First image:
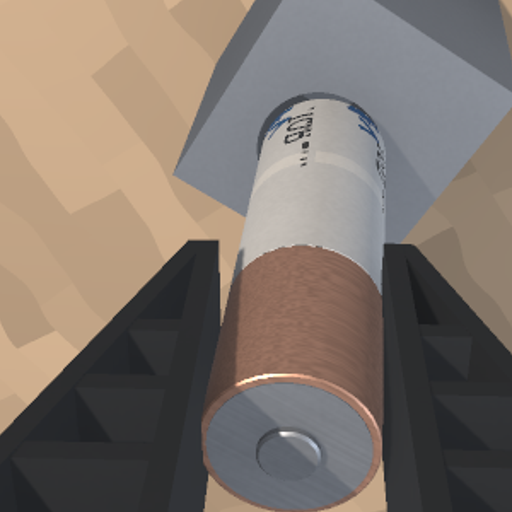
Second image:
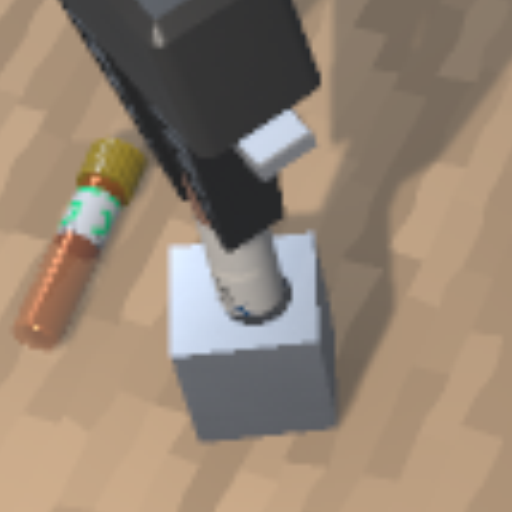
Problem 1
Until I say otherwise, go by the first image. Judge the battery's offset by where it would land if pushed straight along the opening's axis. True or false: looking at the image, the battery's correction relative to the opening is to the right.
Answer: False

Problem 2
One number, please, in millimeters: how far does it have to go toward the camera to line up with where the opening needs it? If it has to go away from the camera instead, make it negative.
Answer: -1.0 mm

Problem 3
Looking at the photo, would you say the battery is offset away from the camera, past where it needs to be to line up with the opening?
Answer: No
